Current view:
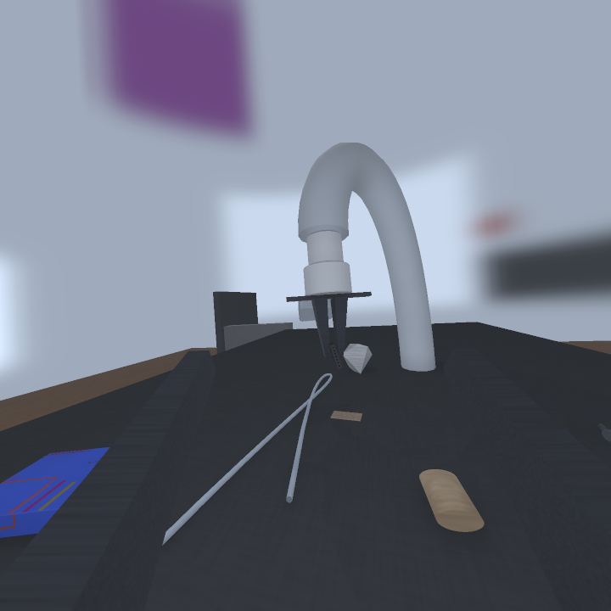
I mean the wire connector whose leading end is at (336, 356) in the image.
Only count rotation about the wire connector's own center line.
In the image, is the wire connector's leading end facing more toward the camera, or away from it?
Toward
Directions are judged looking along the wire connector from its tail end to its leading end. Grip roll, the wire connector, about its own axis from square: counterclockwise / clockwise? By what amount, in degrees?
14° clockwise
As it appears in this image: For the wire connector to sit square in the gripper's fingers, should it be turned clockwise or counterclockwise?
Clockwise
